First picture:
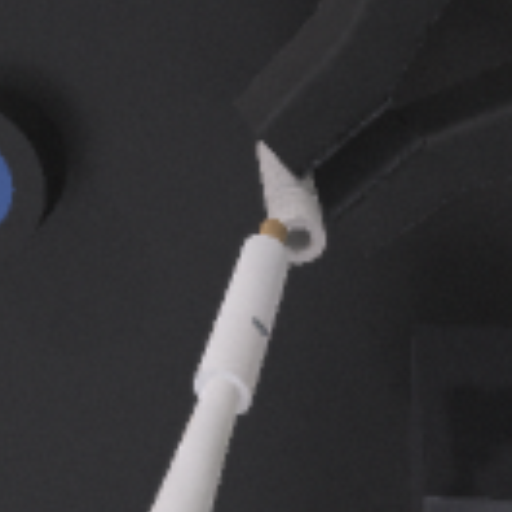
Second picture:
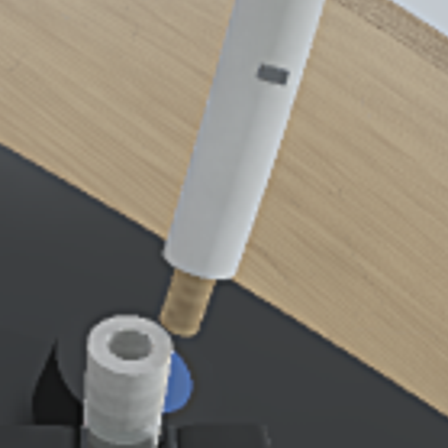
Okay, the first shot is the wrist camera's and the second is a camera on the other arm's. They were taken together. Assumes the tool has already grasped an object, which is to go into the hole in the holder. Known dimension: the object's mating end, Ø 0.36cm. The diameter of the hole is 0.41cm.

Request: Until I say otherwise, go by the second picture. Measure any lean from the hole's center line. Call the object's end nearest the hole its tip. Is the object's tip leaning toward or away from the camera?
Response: It's leaning toward the camera.

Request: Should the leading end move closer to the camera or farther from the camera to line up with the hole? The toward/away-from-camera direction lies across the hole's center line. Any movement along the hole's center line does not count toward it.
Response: Closer

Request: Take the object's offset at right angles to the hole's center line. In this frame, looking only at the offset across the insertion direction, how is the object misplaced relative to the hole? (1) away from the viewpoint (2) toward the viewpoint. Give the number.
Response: 1

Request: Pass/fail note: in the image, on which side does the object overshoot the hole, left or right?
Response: Right

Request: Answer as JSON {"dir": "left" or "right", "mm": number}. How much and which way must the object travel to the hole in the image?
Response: {"dir": "left", "mm": 4.1}

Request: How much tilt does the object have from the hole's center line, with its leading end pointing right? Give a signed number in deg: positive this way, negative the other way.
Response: -9.3
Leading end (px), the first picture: (274, 229)
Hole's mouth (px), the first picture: (298, 240)
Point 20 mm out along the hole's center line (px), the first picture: (314, 337)
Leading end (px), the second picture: (178, 324)
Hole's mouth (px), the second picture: (130, 344)
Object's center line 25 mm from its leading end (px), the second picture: (264, 53)
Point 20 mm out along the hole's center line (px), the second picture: (149, 143)
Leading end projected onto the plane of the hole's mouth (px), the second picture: (176, 336)
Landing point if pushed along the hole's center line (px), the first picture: (273, 224)
